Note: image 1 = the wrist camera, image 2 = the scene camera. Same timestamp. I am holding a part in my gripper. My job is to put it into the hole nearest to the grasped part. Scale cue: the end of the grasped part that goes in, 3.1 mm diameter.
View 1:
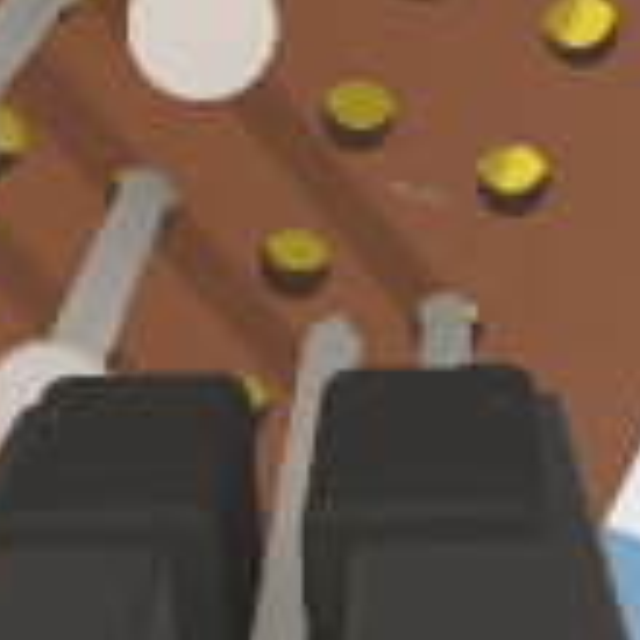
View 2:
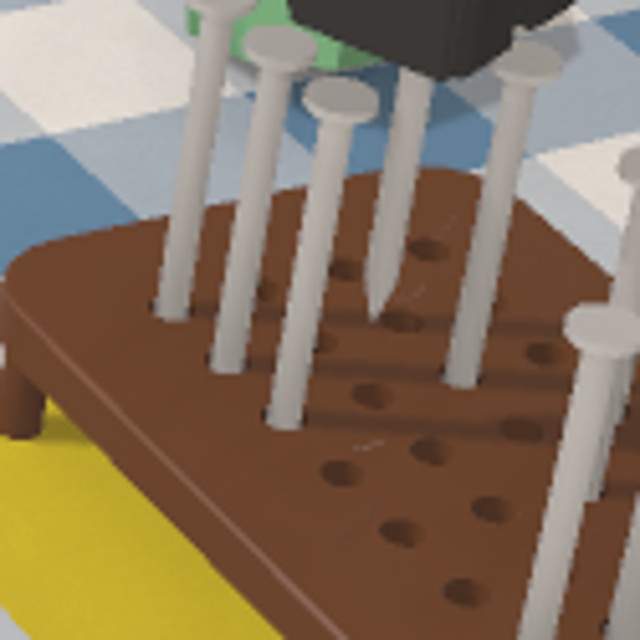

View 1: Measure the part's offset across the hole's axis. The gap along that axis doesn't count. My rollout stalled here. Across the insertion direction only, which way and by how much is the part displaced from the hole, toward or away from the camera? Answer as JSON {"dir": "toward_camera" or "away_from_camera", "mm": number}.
{"dir": "toward_camera", "mm": 0.7}
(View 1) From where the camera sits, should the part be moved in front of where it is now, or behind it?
behind
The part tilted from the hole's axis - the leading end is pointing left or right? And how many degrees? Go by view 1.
0 degrees
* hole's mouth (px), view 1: (294, 265)
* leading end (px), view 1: (336, 318)
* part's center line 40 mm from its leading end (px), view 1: (288, 638)
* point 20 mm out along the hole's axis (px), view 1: (268, 381)
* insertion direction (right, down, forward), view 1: [0.00, -0.41, 0.91]
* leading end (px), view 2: (373, 319)
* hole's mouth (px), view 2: (373, 395)
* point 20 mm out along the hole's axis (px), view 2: (407, 217)
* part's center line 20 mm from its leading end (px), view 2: (406, 135)
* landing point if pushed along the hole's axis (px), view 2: (356, 409)
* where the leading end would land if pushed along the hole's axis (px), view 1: (345, 263)
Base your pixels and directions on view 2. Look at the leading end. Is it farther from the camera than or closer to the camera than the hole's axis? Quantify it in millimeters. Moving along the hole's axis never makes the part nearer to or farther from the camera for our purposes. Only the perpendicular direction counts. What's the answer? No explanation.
closer, 2.9 mm
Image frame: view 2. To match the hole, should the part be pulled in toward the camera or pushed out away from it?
Pushed out
